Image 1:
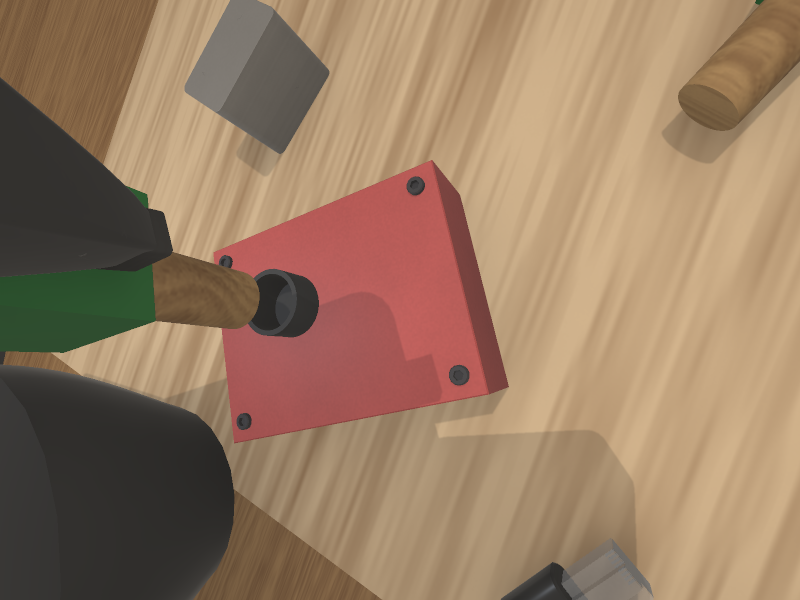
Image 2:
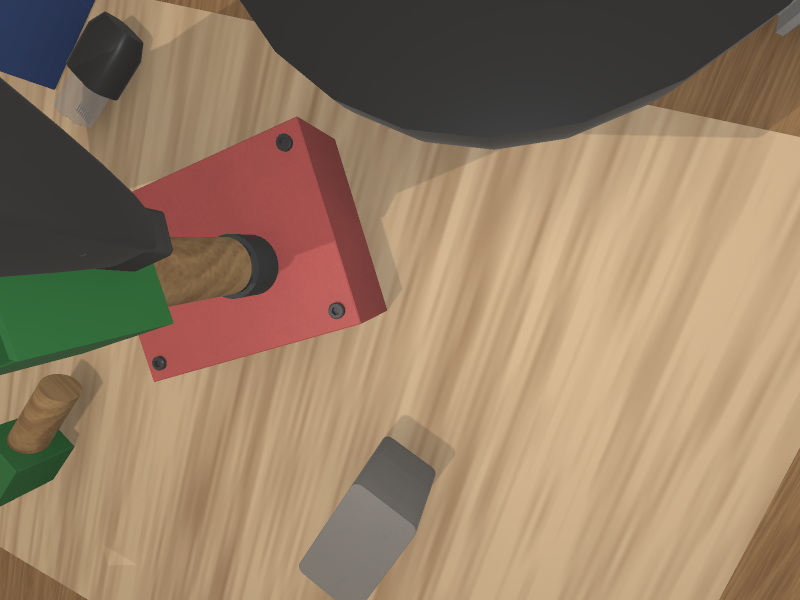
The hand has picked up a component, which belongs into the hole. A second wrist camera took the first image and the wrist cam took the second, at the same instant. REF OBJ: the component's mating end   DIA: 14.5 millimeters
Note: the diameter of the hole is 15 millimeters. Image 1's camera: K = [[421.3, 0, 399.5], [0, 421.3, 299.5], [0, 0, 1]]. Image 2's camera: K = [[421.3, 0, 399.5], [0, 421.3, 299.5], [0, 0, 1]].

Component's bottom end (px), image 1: (236, 300)
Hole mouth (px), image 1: (269, 301)
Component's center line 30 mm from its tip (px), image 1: (117, 277)
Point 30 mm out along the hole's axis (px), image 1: (164, 283)
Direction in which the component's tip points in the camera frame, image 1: [0.37, 0.14, 0.92]
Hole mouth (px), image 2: (230, 266)
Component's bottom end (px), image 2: (226, 265)
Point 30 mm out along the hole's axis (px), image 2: (135, 273)
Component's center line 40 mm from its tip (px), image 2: (59, 282)
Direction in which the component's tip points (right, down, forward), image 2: [0.29, -0.14, 0.95]
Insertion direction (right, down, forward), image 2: [0.26, -0.12, 0.96]
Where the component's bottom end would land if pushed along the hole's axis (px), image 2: (244, 264)
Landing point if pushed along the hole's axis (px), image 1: (256, 303)
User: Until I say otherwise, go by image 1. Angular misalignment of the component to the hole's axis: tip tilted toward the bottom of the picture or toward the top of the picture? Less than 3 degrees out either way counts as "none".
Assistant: none
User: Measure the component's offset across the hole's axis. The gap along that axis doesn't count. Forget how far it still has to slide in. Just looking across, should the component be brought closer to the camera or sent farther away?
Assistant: closer
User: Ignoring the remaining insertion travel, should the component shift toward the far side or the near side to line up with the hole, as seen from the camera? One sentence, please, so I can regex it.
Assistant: It should shift toward the near side.
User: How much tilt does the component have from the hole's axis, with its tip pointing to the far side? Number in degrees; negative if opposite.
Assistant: 2
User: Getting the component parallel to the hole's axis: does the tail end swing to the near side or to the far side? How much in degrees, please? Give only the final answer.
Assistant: Far side, 2 degrees
